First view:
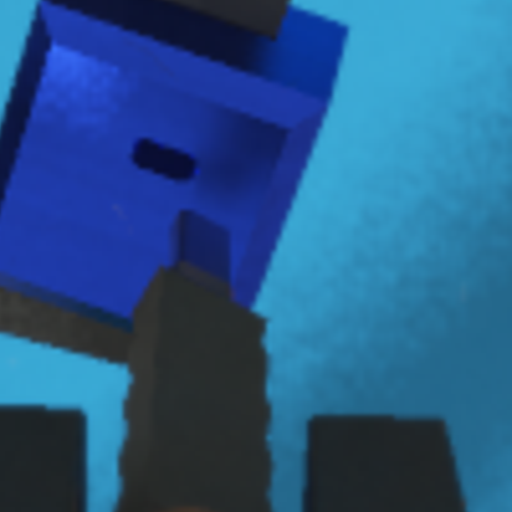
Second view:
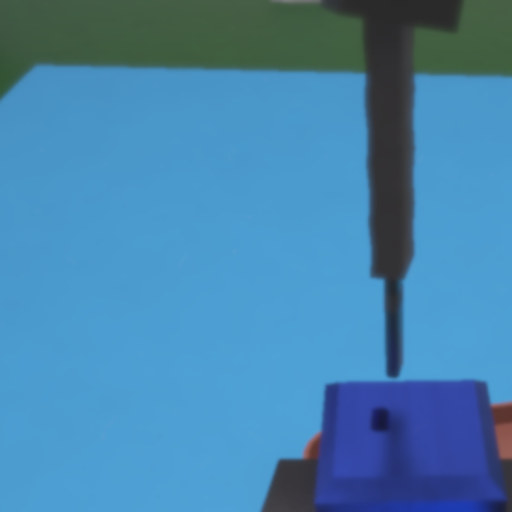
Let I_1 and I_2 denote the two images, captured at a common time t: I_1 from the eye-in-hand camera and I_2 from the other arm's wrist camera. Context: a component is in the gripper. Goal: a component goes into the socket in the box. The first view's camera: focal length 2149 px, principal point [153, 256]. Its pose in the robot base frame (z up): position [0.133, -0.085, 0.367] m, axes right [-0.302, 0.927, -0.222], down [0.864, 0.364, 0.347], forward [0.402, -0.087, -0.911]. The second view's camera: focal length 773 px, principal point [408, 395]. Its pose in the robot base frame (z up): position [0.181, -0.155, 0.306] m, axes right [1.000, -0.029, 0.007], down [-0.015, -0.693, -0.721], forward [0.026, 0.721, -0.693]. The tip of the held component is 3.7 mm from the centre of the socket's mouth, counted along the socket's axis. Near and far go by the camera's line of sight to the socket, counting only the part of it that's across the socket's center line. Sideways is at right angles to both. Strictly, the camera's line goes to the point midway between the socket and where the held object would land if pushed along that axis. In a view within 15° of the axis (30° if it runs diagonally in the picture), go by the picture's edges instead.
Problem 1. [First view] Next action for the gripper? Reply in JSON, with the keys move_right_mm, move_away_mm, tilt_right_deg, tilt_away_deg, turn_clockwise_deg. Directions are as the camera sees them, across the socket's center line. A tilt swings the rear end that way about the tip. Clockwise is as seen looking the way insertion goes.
{"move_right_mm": -3.6, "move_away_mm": -1.4, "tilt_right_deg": -7, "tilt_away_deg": 0, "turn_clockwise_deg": -11}
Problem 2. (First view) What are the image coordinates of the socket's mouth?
[163, 161]
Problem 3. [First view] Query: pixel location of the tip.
[202, 227]
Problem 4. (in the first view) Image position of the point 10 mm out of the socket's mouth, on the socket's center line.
[136, 221]
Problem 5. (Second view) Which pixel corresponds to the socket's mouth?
[380, 418]
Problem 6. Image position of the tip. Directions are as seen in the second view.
[394, 370]
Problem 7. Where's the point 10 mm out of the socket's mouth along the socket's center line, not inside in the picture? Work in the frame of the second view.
[378, 341]
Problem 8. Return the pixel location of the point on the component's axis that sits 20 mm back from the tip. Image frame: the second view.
[392, 183]
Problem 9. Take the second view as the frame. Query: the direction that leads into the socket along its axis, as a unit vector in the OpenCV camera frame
[0.00, 0.77, 0.64]
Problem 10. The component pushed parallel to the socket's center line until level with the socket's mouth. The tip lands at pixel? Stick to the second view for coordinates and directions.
[395, 397]
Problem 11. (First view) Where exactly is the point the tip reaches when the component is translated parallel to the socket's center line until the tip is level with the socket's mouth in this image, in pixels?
[210, 204]
